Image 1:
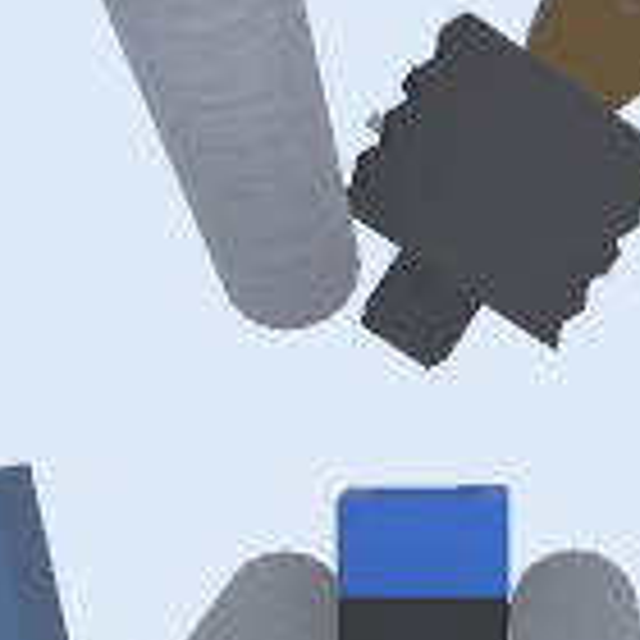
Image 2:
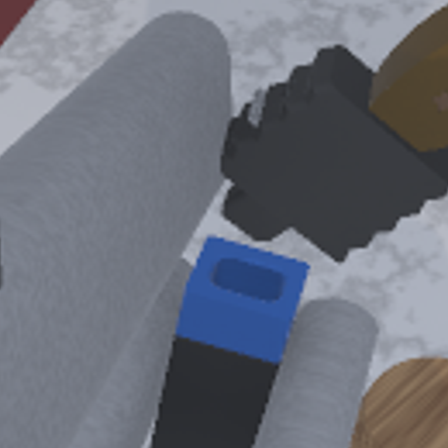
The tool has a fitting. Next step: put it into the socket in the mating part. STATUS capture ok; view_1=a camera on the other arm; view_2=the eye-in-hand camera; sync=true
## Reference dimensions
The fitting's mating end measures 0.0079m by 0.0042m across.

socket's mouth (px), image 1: [425, 492]
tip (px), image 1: [395, 347]
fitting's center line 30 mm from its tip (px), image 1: [598, 38]
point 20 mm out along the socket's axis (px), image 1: [423, 251]
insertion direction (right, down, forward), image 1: [0.00, 1.00, 0.09]
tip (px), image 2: [242, 219]
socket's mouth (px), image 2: [248, 276]
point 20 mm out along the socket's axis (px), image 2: [278, 160]
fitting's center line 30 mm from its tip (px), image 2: [426, 94]
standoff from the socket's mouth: 12.2 mm
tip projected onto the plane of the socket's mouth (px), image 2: [225, 289]
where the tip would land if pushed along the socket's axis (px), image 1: [396, 496]

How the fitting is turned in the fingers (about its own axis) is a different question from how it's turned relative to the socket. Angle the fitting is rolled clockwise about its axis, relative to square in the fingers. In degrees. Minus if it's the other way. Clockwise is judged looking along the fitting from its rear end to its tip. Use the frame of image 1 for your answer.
1

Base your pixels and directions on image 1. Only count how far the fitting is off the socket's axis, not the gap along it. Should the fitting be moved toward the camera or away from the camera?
away from the camera

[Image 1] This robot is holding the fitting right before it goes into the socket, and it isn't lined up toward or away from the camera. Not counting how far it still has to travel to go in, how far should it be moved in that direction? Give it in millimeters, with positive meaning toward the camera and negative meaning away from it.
-3.0 mm

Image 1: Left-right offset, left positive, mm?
2.4 mm

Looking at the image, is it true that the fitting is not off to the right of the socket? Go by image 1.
Yes

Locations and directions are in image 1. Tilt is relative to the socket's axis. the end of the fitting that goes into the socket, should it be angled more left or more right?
right

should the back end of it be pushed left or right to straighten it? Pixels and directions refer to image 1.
left

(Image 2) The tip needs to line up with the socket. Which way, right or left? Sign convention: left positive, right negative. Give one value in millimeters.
-2.4

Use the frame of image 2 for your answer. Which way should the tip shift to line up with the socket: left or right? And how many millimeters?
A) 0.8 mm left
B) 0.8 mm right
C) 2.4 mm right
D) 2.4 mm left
C
